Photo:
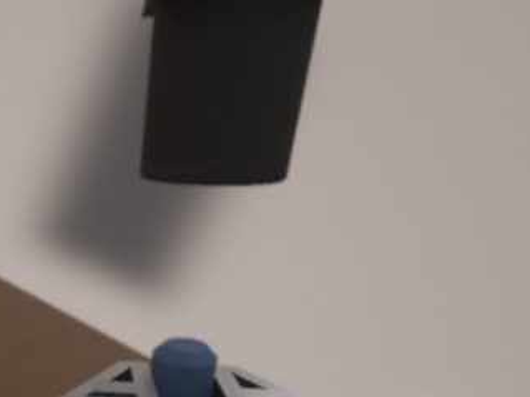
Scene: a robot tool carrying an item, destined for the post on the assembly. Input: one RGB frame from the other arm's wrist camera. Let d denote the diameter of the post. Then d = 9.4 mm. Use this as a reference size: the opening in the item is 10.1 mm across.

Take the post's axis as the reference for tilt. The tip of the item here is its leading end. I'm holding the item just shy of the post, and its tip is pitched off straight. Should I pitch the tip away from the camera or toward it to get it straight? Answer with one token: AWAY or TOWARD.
TOWARD
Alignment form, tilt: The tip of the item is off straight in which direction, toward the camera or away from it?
The tip is off straight by 2° away from the camera.
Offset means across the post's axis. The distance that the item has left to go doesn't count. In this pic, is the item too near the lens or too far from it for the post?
Too near
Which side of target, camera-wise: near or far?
Near.
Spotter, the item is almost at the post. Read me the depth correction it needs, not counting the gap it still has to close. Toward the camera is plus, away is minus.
-4.5 mm
